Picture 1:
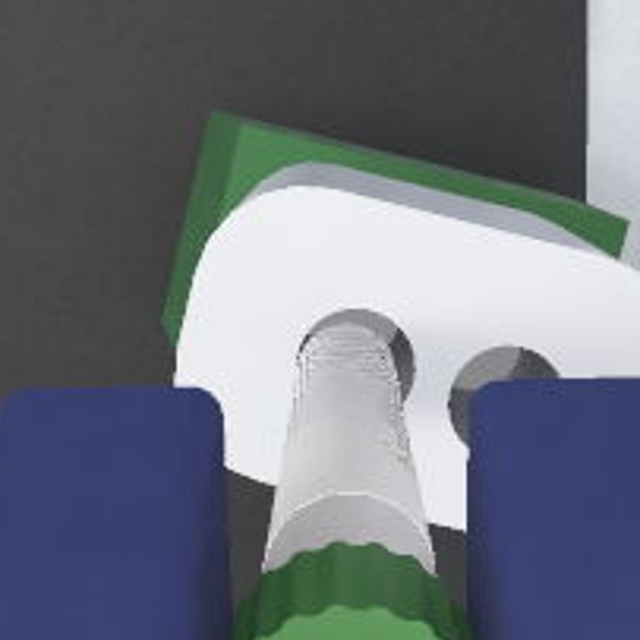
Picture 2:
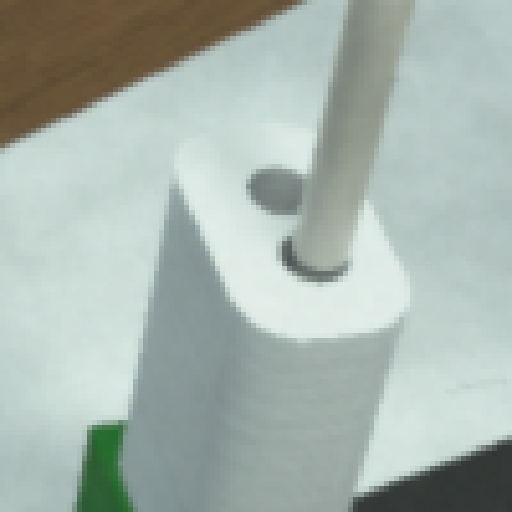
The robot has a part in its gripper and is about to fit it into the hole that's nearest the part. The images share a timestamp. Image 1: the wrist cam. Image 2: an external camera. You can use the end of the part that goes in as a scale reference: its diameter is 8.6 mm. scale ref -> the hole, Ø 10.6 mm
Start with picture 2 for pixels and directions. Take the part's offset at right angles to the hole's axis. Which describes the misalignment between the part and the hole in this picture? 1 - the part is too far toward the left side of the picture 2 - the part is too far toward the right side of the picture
2
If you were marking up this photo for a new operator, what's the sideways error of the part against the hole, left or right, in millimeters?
Right, 0.6 mm
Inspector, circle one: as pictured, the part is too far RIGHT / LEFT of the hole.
Right
